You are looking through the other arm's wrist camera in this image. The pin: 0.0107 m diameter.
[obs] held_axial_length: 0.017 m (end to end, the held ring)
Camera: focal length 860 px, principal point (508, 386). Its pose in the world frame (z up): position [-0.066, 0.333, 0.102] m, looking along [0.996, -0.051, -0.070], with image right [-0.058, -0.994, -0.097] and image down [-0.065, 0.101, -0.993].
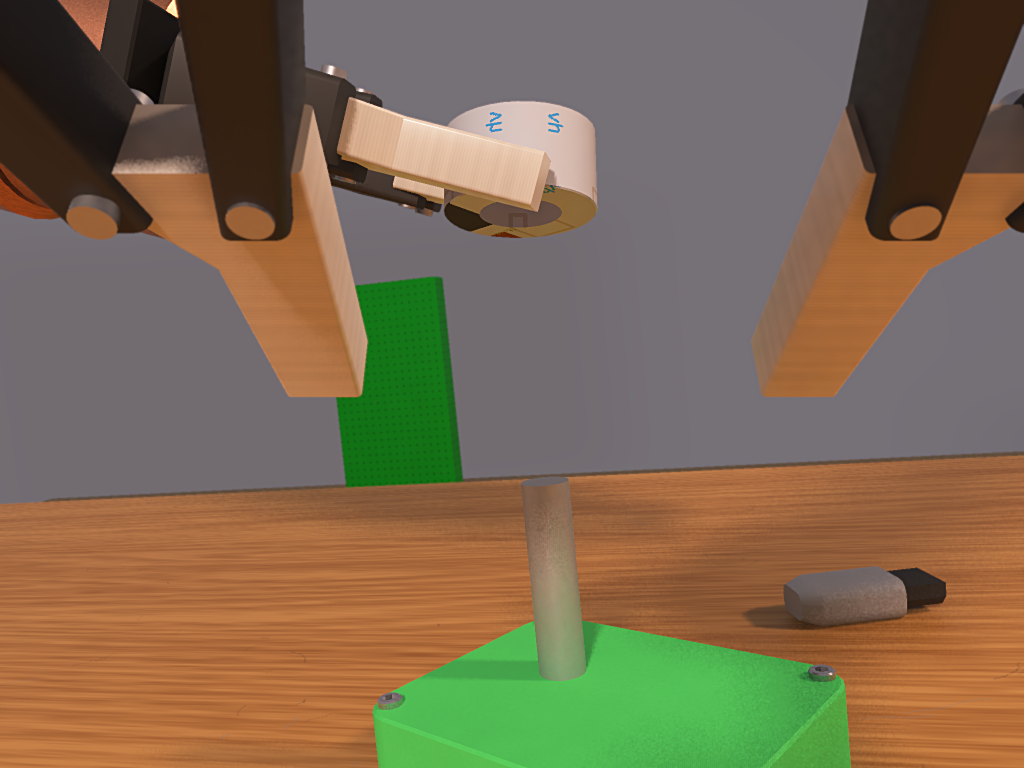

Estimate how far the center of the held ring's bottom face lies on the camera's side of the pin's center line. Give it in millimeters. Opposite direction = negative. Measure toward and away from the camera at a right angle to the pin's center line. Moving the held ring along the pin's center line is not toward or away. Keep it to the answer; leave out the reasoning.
9.5
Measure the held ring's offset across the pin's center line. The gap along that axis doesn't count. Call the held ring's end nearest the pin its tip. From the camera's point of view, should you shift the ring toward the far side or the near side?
The far side
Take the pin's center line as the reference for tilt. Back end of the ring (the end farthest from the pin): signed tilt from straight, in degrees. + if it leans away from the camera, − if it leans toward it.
13°
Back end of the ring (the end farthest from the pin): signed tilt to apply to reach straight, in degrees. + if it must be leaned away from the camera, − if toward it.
-13°
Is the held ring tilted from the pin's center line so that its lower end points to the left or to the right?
left
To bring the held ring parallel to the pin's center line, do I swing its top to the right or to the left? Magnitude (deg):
left, 4°
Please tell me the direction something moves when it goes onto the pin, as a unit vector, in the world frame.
[0.00, 0.00, -1.00]
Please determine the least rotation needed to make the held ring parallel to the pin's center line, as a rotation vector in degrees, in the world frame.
[-5, -12, 0]
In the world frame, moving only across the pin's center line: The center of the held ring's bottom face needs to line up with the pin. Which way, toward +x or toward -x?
+x
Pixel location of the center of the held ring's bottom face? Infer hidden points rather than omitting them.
(520, 213)
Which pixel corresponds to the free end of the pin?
(544, 481)
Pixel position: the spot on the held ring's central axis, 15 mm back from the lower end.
(519, 144)
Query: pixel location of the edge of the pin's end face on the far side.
(544, 477)
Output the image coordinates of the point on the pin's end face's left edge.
(520, 483)
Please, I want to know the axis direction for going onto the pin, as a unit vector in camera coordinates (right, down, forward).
[0.10, 0.99, 0.07]
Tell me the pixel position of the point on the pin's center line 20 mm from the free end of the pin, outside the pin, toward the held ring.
(536, 391)
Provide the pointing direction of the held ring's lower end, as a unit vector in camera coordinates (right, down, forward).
[0.01, 0.99, -0.15]
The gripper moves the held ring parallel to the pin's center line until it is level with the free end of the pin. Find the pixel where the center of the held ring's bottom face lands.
(546, 489)
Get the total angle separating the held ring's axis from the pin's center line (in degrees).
13°
